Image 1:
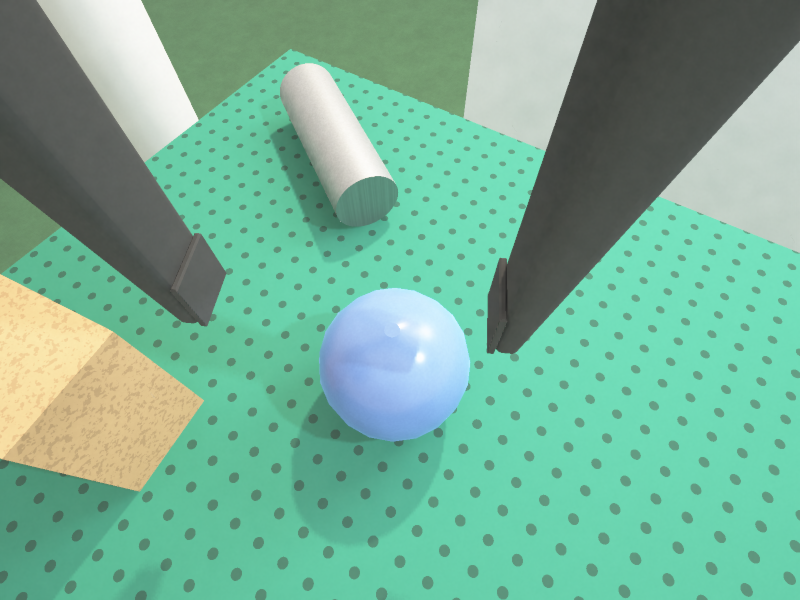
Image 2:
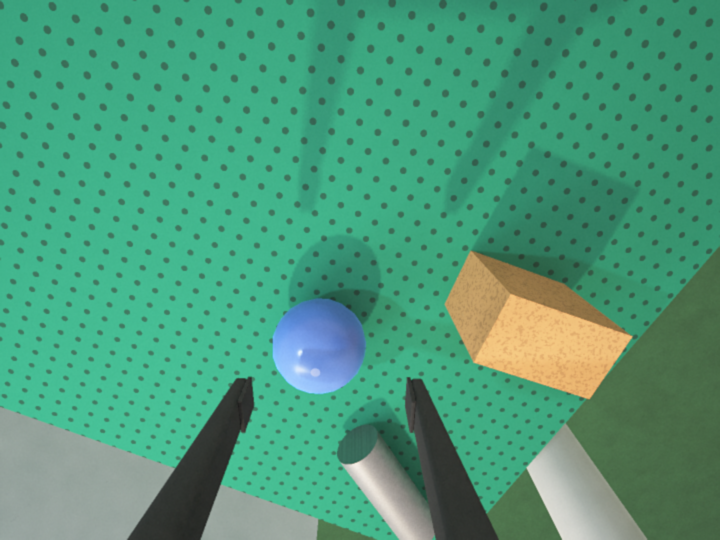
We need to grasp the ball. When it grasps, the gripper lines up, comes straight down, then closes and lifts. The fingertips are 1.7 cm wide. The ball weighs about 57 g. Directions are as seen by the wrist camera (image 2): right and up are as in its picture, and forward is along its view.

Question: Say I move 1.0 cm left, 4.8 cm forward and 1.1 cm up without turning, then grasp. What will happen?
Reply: It's held firmly, and lifts cleanly.

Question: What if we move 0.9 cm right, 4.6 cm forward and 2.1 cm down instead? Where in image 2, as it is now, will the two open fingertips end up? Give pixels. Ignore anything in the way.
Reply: [288, 403] and [411, 403]

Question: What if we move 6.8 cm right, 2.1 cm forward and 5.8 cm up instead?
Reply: [393, 267] and [529, 268]

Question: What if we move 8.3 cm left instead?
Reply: [77, 390] and [231, 391]

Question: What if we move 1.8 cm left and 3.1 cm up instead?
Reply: [215, 324] and [367, 325]

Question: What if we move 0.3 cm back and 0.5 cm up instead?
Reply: [251, 382] and [406, 383]

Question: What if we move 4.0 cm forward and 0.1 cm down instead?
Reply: [272, 370] and [397, 370]

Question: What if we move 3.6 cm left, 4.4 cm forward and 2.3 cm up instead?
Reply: [211, 328] and [335, 328]
